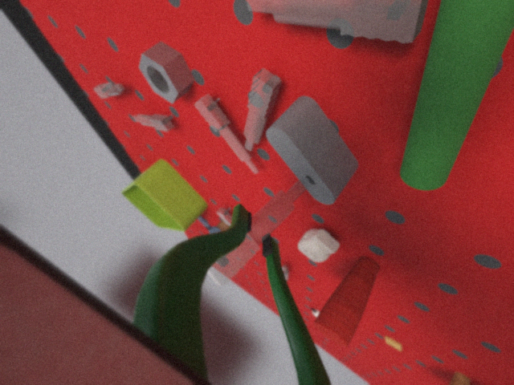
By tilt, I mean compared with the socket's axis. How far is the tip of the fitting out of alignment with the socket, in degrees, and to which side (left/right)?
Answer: 6 degrees, right

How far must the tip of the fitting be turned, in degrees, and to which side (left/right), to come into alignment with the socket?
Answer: 6 degrees, left

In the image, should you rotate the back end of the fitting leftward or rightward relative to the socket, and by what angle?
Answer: Rightward, 6°

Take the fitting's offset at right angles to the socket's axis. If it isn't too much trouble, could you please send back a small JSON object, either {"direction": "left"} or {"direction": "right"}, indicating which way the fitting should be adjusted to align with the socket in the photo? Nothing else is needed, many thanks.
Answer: {"direction": "right"}

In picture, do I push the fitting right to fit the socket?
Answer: Yes

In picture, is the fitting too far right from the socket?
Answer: No

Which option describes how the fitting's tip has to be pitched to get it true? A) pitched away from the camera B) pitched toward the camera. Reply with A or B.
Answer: B

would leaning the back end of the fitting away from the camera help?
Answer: yes

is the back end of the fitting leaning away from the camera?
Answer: no
